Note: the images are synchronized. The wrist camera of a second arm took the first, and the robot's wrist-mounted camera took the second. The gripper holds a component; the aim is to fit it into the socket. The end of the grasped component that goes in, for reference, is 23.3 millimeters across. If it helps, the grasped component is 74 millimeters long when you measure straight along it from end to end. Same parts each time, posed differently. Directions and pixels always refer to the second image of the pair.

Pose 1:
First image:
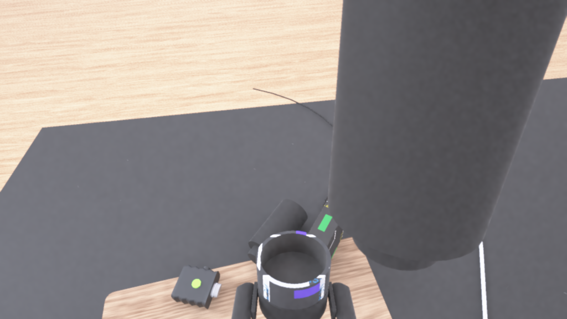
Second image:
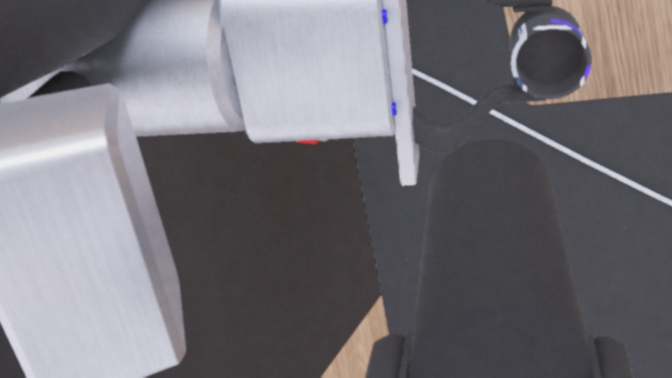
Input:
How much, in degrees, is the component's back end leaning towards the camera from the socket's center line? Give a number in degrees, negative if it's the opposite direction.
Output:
0

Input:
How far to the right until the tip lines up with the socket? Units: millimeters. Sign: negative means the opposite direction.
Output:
23.6

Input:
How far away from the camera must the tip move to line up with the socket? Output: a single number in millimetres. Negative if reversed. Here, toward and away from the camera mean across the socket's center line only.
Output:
-24.0

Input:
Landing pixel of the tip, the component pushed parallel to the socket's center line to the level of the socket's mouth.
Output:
[490, 131]

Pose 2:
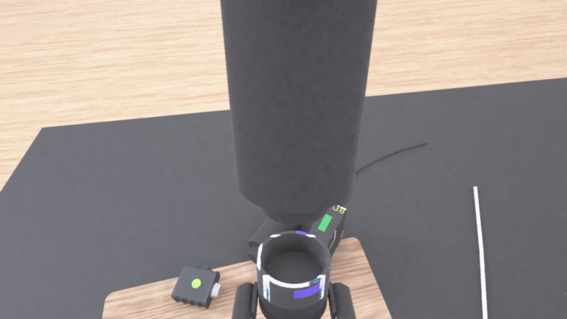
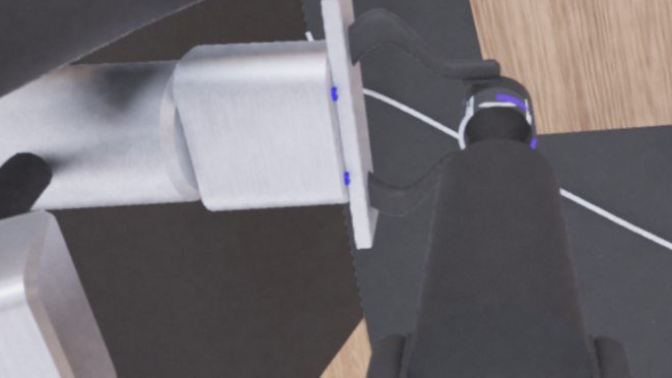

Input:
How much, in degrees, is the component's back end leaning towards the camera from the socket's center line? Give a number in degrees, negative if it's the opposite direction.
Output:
0

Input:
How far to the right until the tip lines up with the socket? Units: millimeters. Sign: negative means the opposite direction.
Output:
0.0

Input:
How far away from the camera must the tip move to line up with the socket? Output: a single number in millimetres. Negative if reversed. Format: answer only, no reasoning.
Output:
0.0

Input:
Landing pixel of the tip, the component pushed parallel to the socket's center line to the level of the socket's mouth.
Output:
[497, 136]

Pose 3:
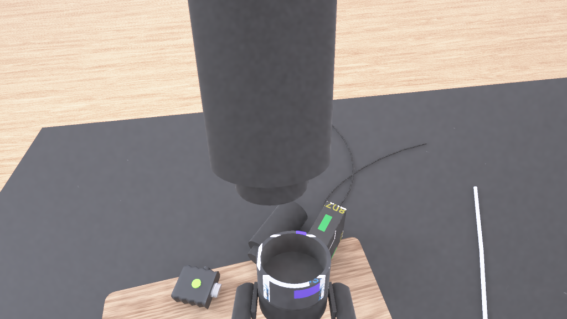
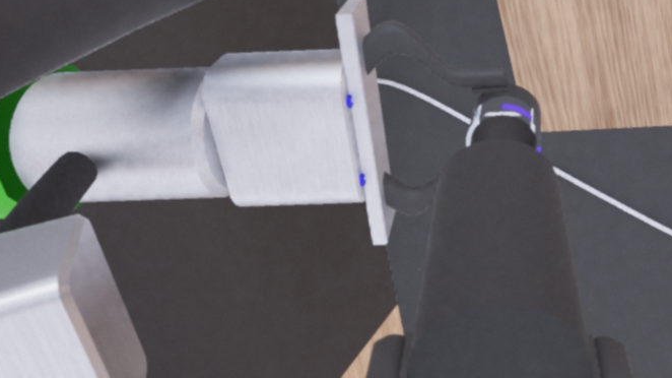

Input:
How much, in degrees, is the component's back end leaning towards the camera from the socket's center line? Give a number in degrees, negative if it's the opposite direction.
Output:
2

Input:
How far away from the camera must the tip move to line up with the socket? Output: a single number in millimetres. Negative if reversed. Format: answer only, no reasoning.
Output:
7.3

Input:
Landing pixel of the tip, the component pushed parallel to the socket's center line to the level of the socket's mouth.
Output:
[503, 126]

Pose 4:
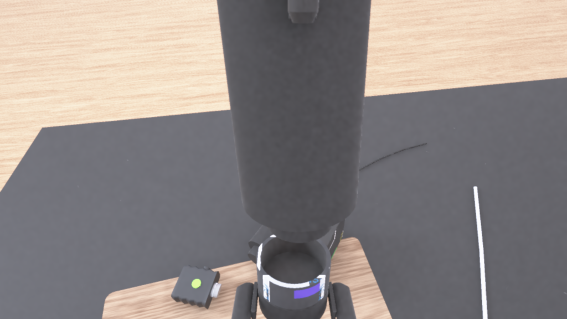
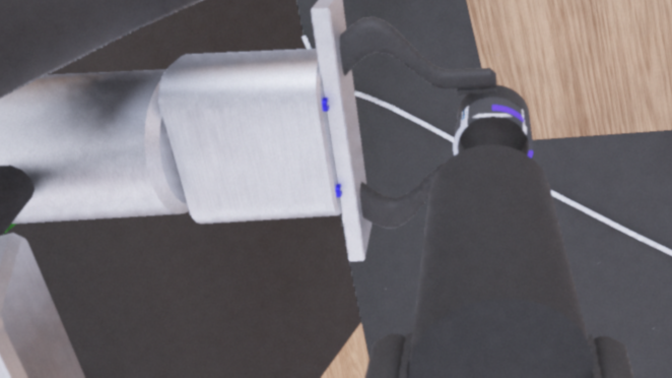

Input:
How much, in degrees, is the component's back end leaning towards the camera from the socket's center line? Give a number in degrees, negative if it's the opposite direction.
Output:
3

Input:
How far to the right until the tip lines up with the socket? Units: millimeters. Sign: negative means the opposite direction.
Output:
1.3

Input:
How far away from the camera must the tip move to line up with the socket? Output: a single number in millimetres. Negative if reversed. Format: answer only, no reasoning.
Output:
-1.8

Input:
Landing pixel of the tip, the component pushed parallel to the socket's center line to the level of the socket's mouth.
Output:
[489, 152]

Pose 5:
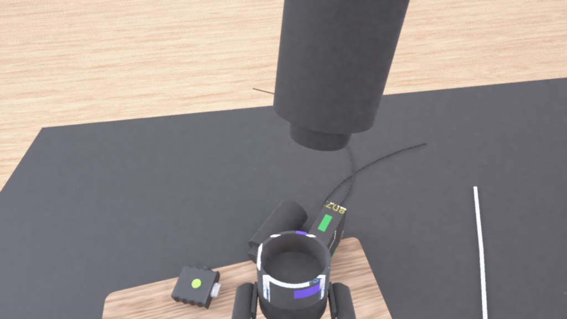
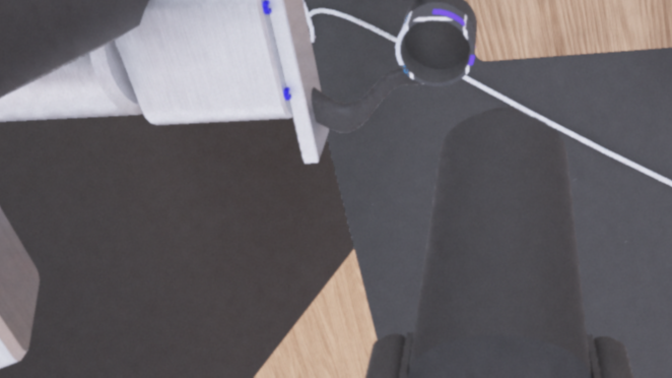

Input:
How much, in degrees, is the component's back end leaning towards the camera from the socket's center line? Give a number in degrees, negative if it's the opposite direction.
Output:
-7

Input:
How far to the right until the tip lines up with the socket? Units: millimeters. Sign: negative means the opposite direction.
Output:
-24.7

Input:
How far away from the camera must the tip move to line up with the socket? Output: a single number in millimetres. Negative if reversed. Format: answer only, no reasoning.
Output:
-6.2

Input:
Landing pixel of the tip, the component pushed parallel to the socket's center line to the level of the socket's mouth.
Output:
[503, 74]
